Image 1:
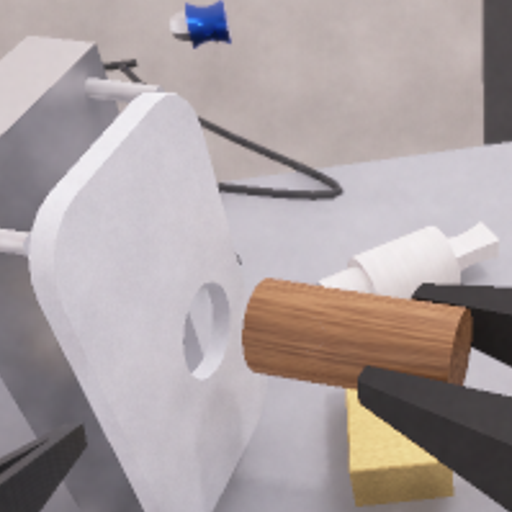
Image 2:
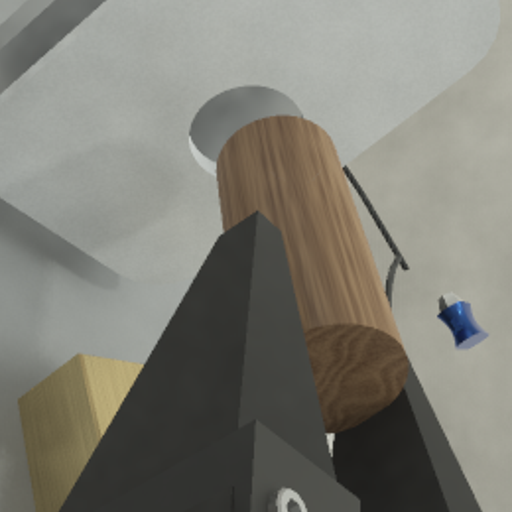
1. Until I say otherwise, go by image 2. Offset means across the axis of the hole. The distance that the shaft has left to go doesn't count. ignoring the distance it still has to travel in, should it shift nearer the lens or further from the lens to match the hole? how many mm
further from the lens, 3.6 mm

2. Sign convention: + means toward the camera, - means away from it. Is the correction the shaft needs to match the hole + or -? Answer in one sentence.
The correction is -.

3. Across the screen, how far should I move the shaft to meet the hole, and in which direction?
5.3 mm to the left
